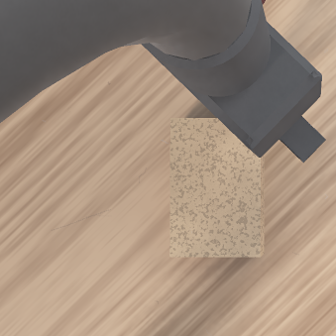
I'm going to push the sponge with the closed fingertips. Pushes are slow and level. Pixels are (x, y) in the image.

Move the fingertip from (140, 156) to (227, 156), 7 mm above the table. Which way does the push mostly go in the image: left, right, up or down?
right

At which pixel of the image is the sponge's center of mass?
(218, 188)

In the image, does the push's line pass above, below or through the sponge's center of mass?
Above it

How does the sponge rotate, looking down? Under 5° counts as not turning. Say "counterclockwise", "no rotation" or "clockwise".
clockwise
